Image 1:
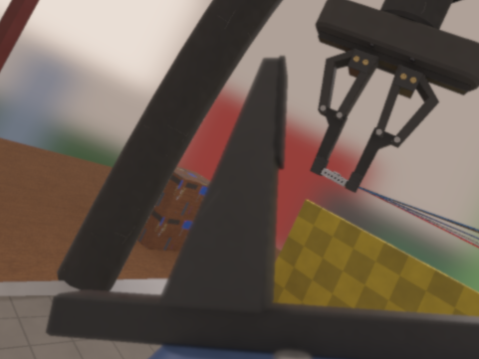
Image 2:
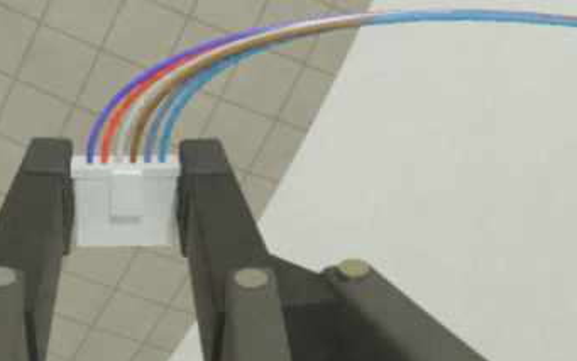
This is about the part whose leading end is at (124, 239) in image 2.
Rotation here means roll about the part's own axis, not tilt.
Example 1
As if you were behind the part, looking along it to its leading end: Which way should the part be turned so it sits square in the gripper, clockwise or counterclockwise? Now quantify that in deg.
clockwise, 3.0°
